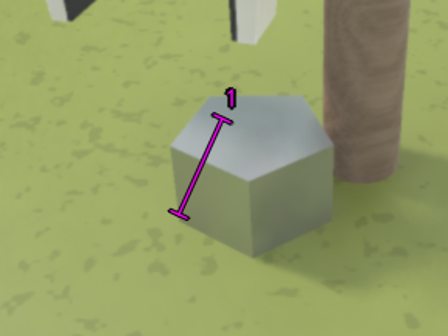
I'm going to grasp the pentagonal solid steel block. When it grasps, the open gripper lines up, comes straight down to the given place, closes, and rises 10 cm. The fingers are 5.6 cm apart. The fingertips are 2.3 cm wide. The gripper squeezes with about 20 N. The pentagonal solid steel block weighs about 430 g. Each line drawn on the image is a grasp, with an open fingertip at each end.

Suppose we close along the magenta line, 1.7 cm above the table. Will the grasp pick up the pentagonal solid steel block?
Yes.
